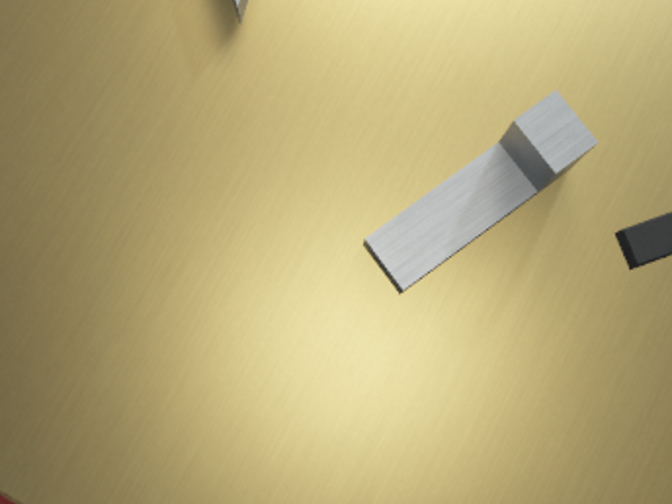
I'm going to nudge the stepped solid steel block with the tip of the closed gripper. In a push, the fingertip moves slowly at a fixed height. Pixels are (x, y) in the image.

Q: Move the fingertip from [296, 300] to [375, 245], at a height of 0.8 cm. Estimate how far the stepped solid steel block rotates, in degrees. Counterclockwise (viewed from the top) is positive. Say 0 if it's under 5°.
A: 0
